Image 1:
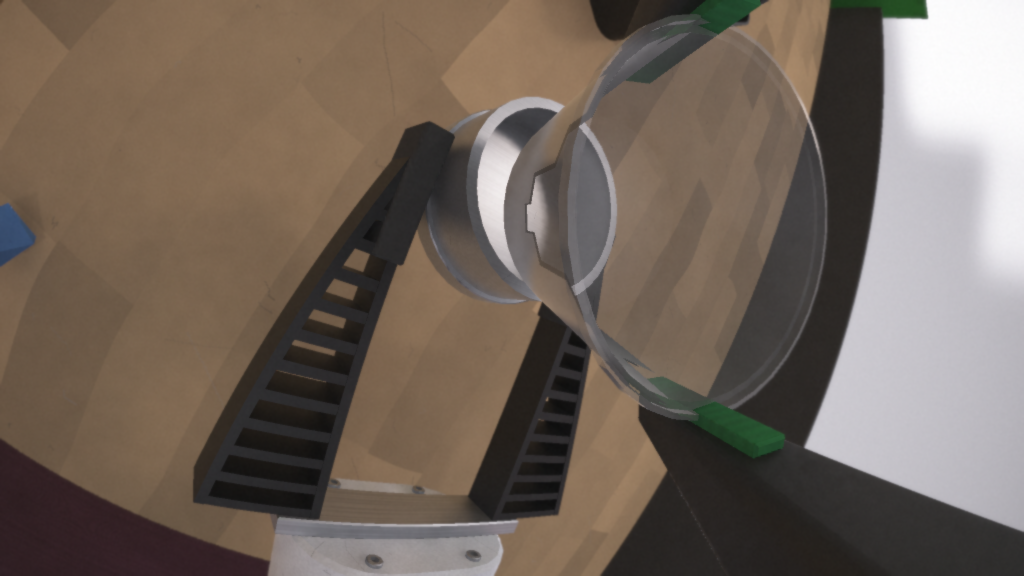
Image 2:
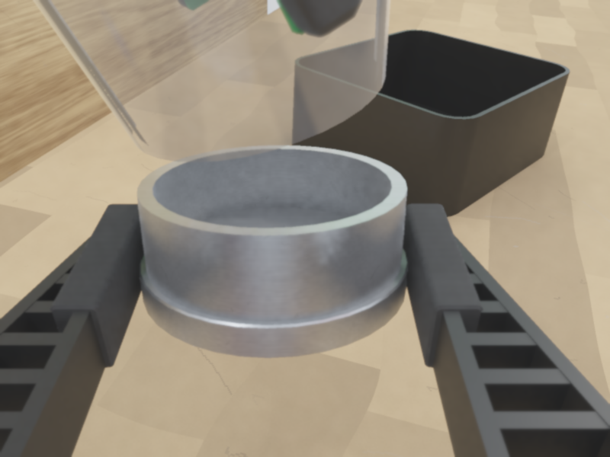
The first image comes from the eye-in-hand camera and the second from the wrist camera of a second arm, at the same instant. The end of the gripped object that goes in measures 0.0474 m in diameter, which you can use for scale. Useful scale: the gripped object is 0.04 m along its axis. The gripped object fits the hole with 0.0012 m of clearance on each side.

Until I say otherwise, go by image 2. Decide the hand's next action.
Tilt the gripped object's rear end 13° to the right and 10° further from the camera, pivoting on its leading end. Shift the gripped object 2.7 mm to the right and 7.9 mm further from the camera. Then push it straight in.
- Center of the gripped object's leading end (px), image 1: [599, 215]
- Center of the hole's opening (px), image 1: [553, 197]
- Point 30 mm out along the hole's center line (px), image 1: [649, 182]
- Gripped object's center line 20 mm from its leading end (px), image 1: [659, 216]
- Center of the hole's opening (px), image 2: [273, 180]
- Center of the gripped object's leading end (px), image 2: [256, 96]
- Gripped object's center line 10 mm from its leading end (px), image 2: [242, 43]
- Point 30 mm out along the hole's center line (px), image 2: [269, 31]
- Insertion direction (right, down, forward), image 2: [0.00, 0.91, 0.40]
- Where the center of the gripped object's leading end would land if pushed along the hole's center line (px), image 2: [260, 194]
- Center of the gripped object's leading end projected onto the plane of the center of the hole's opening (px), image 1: [541, 221]
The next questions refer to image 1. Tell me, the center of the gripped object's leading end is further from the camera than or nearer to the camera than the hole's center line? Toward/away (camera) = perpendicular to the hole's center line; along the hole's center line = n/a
Nearer
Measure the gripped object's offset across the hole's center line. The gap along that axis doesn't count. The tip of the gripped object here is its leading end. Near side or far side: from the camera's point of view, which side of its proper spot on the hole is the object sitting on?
Near side
